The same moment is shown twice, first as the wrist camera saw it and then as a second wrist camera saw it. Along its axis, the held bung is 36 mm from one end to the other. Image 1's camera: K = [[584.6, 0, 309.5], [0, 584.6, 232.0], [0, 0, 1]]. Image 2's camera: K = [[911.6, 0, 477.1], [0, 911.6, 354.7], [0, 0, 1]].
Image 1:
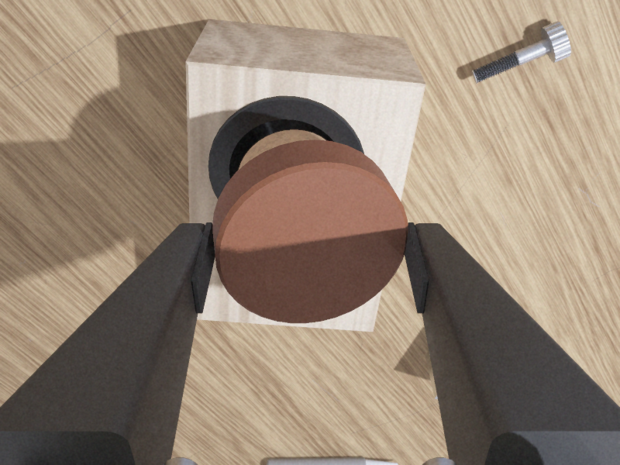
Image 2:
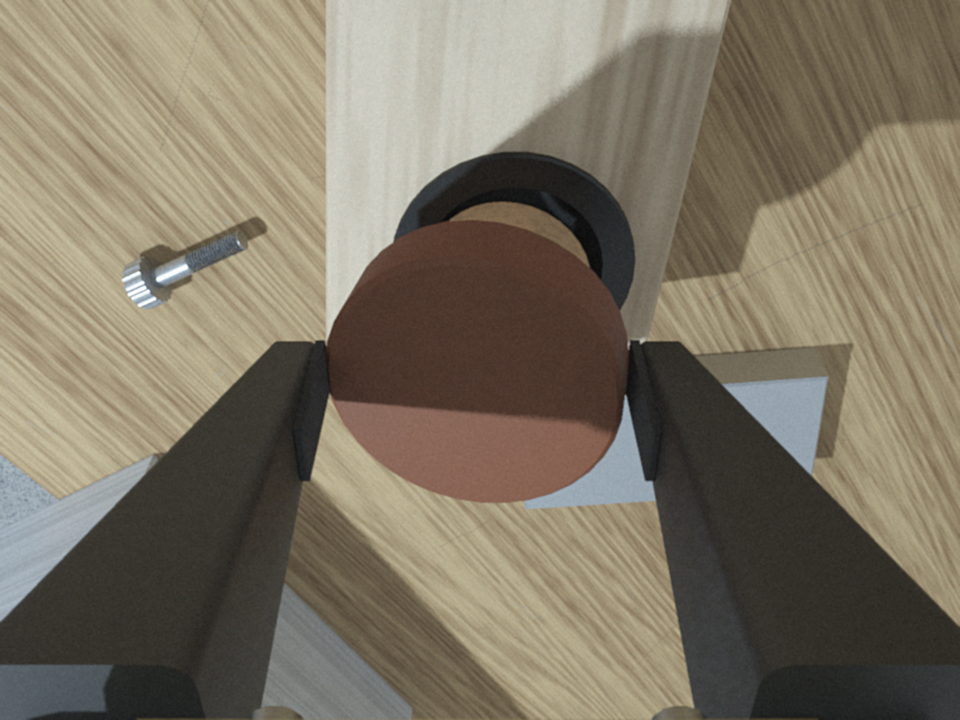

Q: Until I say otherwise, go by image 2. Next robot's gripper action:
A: Tilt the held bung's tail end 11° to the right, pivoting on its leading end. Shift the held bung 1.0 mm to the right. Then slide it straight in.
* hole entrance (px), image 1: (287, 173)
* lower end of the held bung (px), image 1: (290, 179)
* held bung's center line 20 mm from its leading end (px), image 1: (302, 216)
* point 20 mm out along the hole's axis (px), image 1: (284, 209)
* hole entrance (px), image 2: (512, 270)
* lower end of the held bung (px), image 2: (507, 278)
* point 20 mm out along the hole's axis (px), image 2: (516, 329)
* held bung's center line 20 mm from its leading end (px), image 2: (488, 336)
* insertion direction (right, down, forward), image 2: [0.00, -0.58, 0.82]
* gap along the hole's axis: 3.0 mm
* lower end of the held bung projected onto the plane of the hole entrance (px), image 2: (507, 269)
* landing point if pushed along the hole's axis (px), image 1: (290, 174)
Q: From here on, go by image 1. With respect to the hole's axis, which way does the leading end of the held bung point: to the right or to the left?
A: left
